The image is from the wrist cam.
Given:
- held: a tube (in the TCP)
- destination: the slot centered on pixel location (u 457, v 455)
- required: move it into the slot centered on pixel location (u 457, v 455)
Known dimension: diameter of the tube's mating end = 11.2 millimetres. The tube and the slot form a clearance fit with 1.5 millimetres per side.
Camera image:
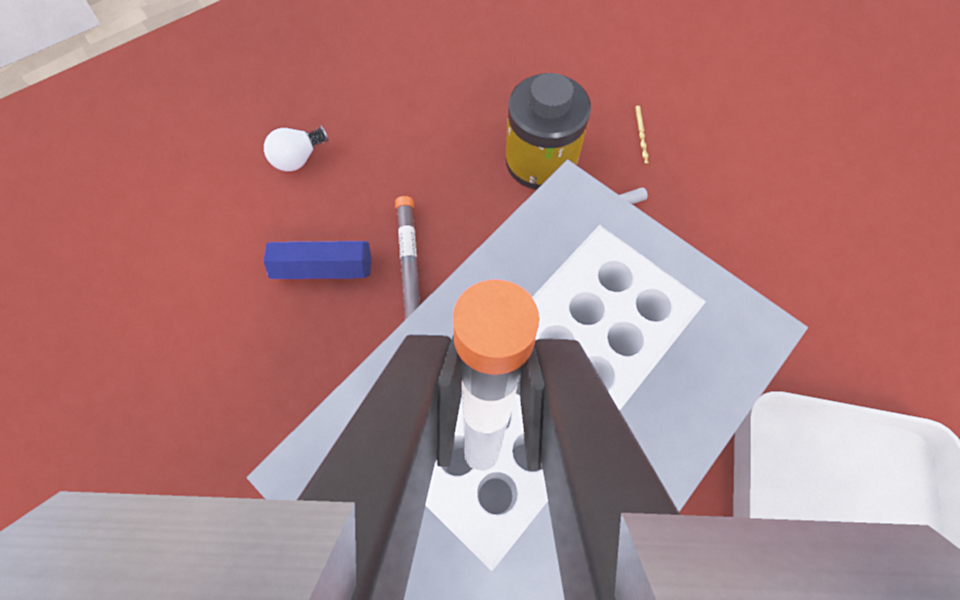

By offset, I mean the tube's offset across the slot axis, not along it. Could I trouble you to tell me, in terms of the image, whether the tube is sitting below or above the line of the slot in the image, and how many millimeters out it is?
Below, 1.2 mm

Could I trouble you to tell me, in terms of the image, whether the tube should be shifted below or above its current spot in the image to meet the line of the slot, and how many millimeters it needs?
Above, 1.2 mm

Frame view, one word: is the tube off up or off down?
down

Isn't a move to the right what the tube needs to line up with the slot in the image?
No

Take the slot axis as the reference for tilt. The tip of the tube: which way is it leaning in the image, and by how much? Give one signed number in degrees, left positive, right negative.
1.9°

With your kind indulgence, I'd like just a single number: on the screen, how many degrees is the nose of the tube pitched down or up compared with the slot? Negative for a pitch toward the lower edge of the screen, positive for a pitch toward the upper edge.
-6.5°
